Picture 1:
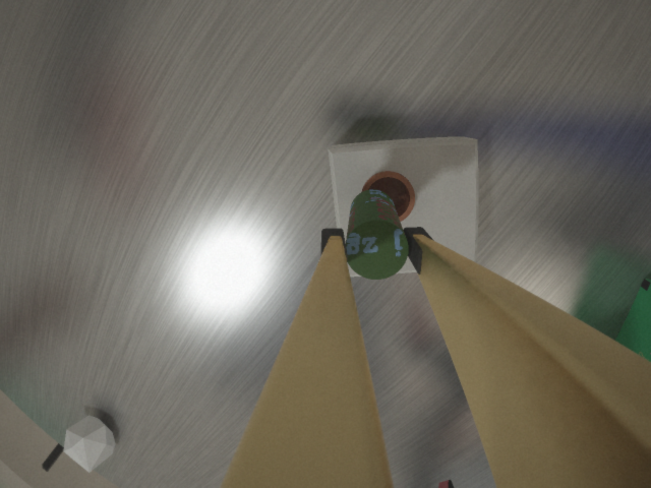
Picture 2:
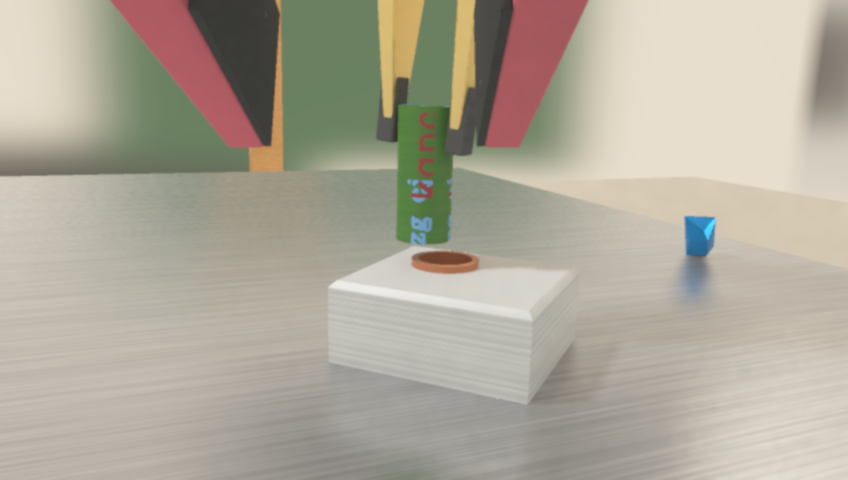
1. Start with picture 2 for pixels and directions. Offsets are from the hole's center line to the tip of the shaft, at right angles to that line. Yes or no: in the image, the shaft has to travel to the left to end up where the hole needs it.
No
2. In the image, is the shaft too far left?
Yes
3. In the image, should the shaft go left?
No
